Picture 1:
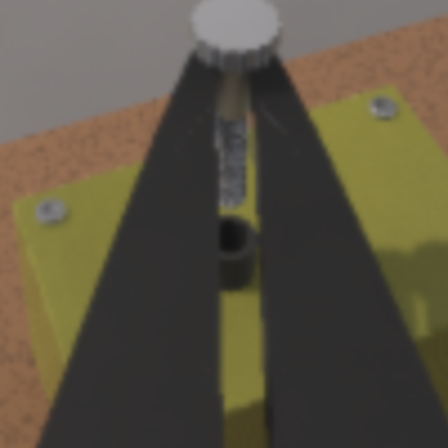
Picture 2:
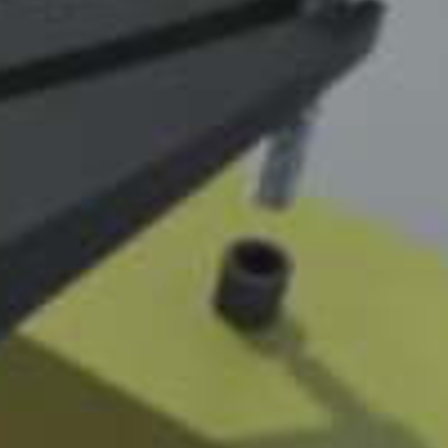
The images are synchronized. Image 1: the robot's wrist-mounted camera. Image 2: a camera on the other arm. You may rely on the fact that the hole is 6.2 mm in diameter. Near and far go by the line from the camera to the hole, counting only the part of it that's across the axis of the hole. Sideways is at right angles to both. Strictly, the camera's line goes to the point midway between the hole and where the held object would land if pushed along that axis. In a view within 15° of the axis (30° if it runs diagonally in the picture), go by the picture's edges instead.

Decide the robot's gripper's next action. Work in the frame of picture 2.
It's lined up and straight, so guide it straight in.
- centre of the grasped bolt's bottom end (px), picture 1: (229, 196)
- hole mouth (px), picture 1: (229, 236)
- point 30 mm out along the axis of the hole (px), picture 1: (234, 104)
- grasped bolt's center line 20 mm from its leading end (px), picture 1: (232, 105)
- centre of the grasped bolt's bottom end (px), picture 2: (271, 199)
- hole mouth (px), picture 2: (257, 260)
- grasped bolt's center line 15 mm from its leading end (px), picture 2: (298, 97)
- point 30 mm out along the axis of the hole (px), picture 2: (311, 60)
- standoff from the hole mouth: 9.9 mm
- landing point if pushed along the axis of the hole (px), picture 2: (255, 259)
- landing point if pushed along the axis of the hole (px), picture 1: (227, 237)
